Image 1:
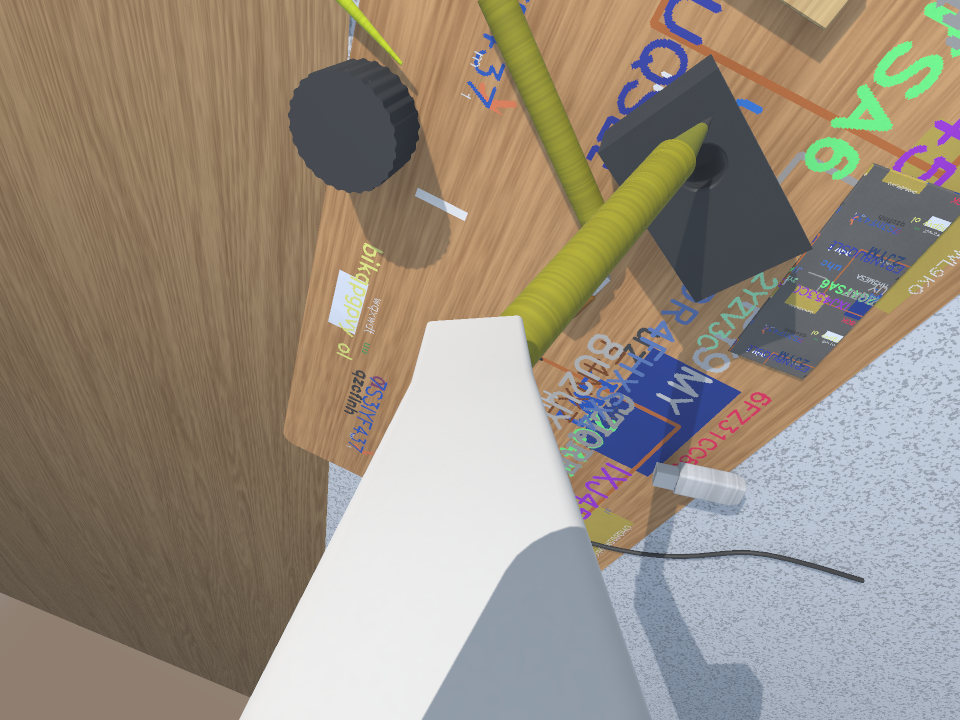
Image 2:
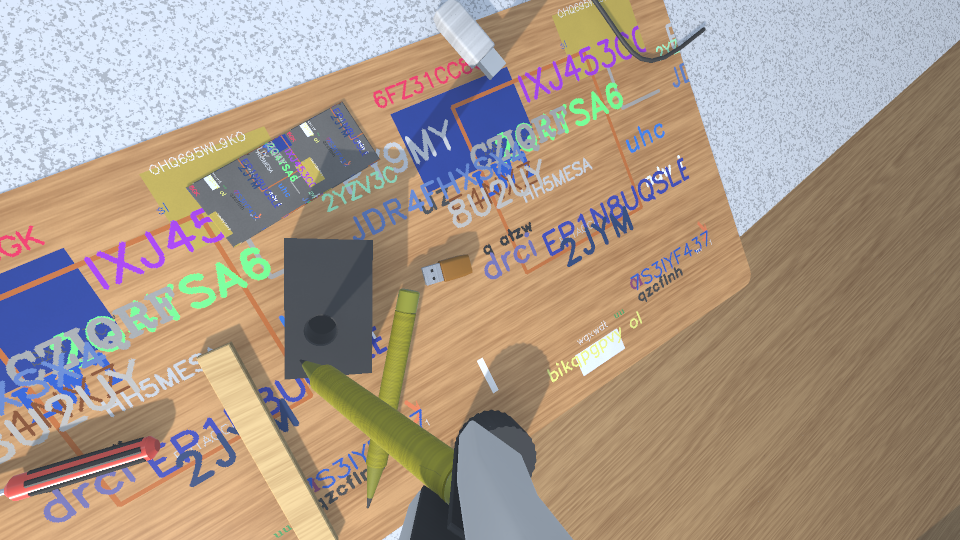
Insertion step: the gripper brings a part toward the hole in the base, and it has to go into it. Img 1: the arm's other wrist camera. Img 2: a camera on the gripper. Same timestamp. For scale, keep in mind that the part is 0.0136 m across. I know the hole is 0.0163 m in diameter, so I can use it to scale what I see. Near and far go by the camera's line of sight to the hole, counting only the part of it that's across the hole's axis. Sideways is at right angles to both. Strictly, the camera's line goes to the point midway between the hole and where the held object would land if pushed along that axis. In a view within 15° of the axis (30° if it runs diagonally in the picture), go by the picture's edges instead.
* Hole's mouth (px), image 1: (701, 167)
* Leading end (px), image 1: (710, 119)
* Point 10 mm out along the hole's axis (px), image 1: (703, 176)
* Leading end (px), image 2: (300, 360)
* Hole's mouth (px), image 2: (321, 330)
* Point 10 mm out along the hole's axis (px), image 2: (320, 334)
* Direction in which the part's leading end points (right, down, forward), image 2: [-0.69, -0.13, 0.72]
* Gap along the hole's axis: 5.6 mm
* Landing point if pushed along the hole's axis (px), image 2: (301, 357)
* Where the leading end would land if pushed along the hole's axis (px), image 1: (709, 115)
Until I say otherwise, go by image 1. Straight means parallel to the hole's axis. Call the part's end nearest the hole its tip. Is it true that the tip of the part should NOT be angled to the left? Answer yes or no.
no
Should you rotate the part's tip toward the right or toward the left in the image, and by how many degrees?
Toward the left, 25°
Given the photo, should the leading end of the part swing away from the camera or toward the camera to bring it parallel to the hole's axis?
Away
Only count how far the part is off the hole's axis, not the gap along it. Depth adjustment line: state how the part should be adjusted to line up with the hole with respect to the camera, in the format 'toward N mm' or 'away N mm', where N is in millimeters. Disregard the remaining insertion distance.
away 16.8 mm
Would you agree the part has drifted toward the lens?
Yes
